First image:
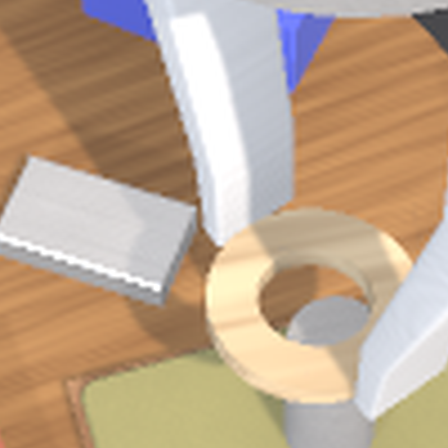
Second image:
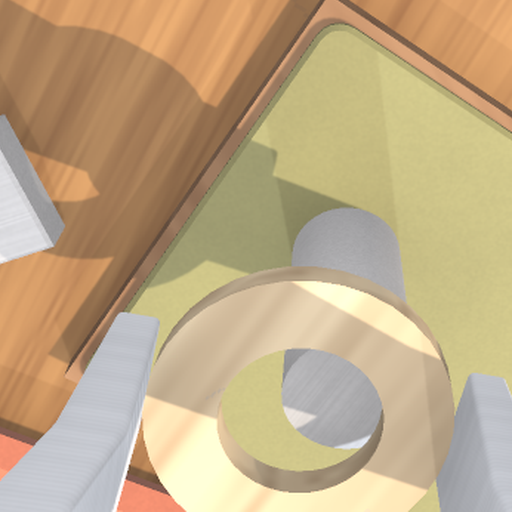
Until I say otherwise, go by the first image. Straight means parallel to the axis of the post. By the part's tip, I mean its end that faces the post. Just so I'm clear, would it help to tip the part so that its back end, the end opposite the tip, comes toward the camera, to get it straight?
Yes
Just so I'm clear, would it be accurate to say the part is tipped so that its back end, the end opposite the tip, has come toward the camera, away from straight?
No
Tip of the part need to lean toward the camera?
No
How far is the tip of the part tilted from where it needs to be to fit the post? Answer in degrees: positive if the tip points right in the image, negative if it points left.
-3°
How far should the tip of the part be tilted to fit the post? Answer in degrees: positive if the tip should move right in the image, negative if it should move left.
+3°
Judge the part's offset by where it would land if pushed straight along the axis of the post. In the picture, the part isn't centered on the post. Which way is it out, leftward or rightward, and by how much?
Leftward, 5 mm
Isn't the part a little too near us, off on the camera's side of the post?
No
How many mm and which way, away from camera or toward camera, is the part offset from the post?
4 mm away from the camera.
